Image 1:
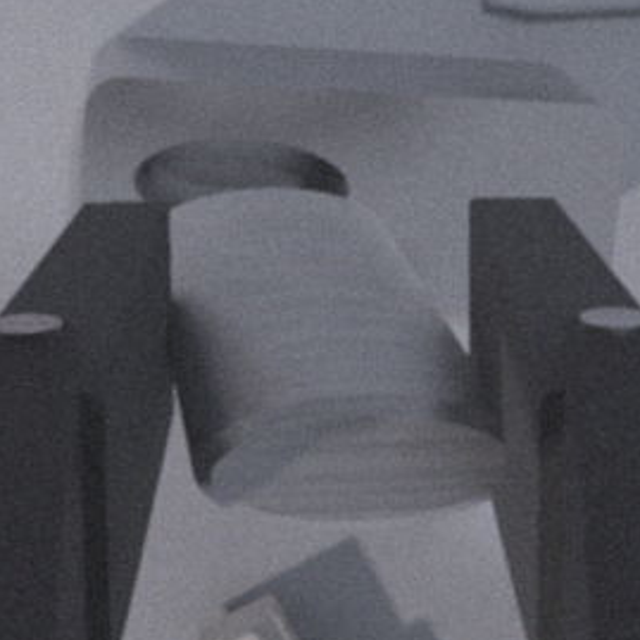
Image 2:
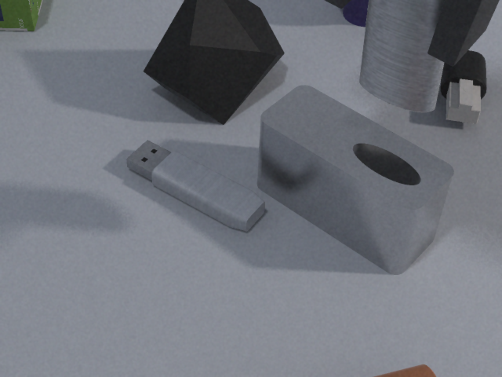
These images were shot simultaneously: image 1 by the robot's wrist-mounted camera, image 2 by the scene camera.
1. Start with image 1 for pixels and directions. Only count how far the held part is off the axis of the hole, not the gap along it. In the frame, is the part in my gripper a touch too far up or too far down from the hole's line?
up

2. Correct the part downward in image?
Yes

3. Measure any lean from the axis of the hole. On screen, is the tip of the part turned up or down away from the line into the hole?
up

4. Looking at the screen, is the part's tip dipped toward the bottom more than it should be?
No

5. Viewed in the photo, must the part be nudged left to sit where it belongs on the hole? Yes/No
Yes

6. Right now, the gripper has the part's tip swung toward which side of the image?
Left

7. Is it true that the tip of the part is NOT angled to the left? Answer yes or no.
no

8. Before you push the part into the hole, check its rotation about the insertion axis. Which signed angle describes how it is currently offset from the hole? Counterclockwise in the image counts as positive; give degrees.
+4°
